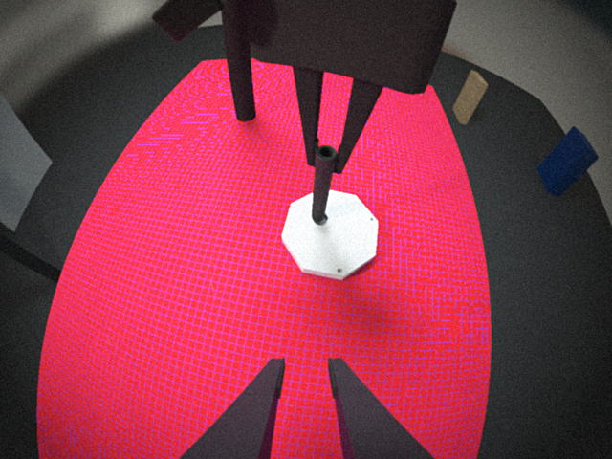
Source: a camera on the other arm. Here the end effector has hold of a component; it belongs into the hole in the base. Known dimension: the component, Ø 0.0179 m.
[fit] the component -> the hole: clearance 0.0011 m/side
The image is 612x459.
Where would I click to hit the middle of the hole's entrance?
x=320, y=217
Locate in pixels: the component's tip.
x=317, y=215
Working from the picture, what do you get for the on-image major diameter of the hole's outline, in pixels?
15
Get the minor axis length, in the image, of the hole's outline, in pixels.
13
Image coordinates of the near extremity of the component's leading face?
x=316, y=221
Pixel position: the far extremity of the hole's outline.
x=321, y=211
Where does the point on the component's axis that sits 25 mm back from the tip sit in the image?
x=319, y=206
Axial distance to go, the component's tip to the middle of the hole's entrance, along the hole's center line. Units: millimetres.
Unclear from this far: roughly 0 to 21 mm. A closer look would settle it.
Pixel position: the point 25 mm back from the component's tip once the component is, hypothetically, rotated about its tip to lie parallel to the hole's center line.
x=319, y=205
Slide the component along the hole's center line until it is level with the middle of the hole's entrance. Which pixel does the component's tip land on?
x=317, y=215
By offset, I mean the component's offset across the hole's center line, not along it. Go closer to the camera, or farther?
Closer.
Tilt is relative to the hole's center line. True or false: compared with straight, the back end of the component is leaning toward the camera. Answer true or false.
true
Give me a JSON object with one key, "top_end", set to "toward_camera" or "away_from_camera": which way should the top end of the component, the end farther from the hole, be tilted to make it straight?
{"top_end": "away_from_camera"}
